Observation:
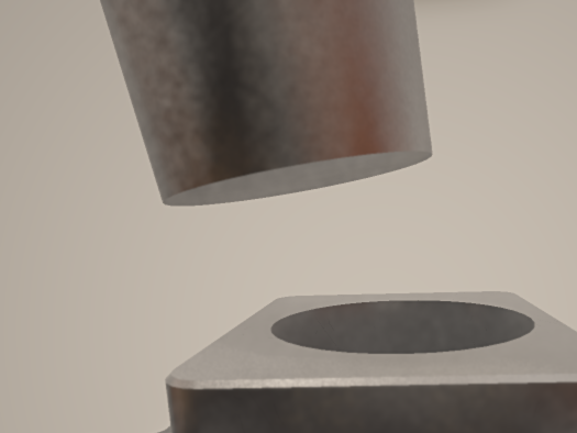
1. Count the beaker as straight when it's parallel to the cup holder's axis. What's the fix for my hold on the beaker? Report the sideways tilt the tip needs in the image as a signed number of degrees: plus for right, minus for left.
-9°
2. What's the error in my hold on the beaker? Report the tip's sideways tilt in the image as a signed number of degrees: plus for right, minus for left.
9°
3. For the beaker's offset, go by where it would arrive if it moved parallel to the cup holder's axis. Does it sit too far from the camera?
No.
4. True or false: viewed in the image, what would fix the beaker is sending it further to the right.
True
